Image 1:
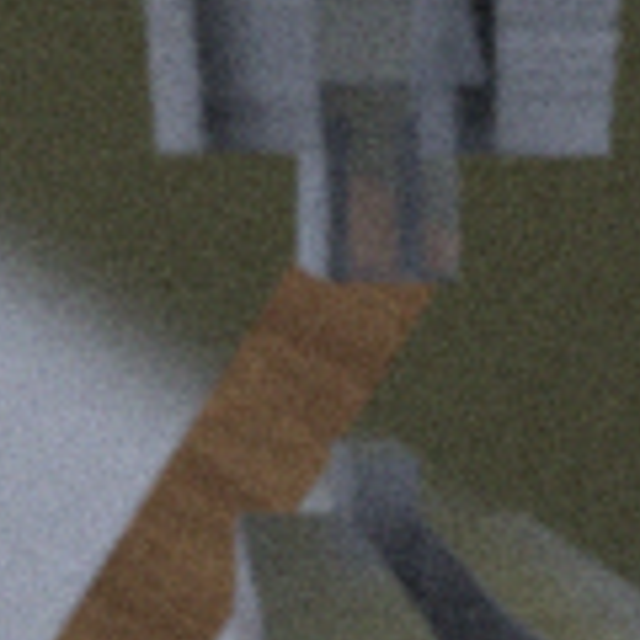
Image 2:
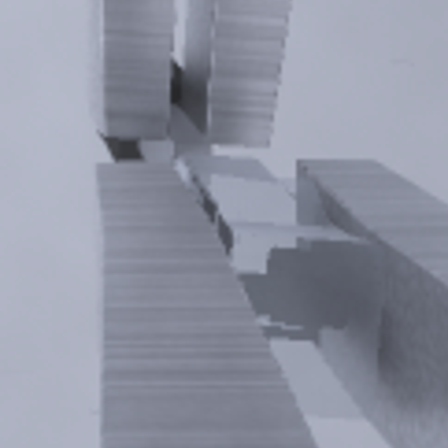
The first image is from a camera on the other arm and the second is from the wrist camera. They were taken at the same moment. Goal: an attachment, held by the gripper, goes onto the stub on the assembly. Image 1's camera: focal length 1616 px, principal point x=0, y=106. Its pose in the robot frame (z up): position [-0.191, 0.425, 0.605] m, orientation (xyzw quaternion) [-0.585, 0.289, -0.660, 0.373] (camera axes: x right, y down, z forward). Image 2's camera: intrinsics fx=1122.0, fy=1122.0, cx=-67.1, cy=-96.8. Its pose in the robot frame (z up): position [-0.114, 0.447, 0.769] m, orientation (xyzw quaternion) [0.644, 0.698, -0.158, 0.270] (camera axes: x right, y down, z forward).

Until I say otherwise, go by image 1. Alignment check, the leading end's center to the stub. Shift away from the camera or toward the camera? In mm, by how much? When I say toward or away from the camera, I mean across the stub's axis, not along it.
0 mm
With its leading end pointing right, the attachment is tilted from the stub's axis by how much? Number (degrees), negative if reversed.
0
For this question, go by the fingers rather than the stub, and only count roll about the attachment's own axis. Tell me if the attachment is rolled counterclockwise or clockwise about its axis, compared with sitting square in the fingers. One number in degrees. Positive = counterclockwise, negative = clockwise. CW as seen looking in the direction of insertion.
-5
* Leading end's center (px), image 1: x=373, y=275
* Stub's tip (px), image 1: x=373, y=449
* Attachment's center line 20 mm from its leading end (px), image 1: x=373, y=48
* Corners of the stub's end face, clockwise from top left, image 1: x=331, y=440, x=394, y=441, x=418, y=458, x=351, y=458
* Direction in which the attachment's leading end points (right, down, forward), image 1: [0.00, 1.00, -0.02]
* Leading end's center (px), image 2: x=214, y=206
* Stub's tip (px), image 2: x=191, y=174
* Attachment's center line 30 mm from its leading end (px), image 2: x=278, y=293
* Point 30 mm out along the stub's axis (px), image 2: x=242, y=245
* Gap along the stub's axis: 15 mm
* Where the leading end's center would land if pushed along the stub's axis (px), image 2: x=191, y=173
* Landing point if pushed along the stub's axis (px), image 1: x=374, y=449
